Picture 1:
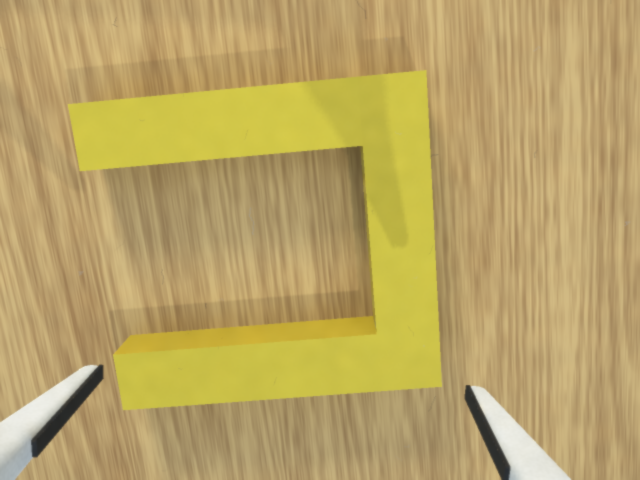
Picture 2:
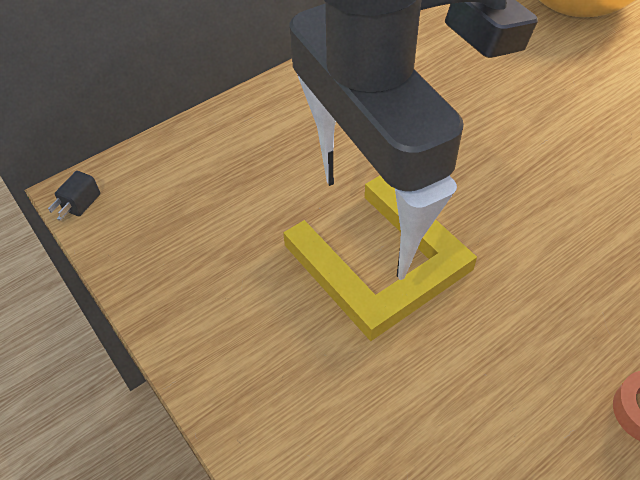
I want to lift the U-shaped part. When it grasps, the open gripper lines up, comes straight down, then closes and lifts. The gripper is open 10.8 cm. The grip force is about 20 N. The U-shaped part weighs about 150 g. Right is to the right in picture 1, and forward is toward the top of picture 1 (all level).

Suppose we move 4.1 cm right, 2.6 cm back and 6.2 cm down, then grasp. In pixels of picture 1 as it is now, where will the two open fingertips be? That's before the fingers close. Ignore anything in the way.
(266, 363) and (529, 378)

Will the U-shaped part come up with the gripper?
No

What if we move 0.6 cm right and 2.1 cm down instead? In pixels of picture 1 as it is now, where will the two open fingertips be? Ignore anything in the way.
(146, 343) and (470, 361)

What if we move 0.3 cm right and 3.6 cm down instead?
(150, 327) and (451, 343)
